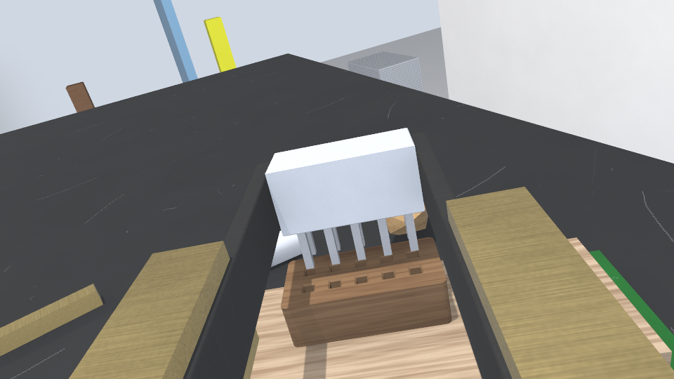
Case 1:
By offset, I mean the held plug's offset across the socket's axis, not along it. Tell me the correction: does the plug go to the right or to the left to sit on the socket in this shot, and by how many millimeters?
To the left, 2 millimeters

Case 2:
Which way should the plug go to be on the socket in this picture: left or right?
left

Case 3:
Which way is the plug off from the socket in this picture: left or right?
right

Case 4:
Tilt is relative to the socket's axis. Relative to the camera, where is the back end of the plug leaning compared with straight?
Away from the camera

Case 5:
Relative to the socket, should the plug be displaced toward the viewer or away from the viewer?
Toward the viewer

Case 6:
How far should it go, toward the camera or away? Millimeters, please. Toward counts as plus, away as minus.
+6 mm
